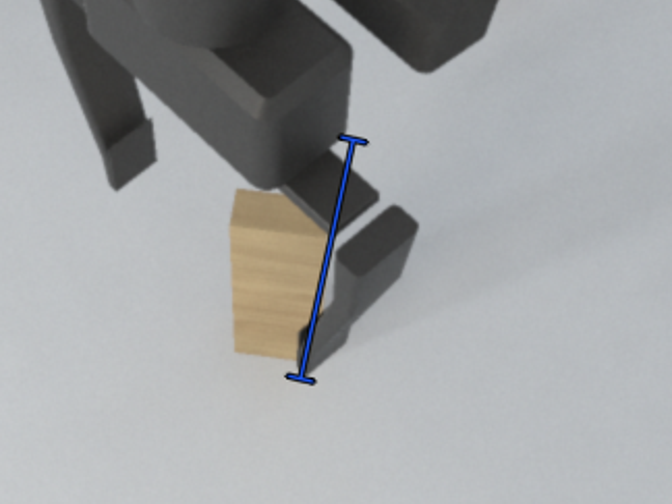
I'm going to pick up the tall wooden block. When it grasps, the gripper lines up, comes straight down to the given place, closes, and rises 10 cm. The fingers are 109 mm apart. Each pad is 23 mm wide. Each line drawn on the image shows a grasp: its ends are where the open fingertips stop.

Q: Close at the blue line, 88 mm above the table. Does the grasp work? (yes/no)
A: yes
